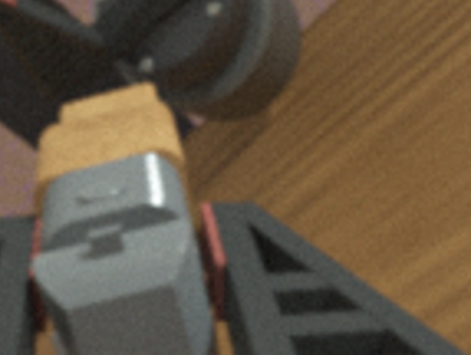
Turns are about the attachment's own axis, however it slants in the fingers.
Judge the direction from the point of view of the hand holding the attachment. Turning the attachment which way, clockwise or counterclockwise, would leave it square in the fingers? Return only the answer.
clockwise
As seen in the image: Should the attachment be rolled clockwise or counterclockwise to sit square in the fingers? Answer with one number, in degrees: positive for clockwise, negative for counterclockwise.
12
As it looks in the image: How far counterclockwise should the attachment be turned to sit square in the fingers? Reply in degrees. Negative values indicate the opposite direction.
-12
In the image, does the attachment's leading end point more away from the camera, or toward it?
away
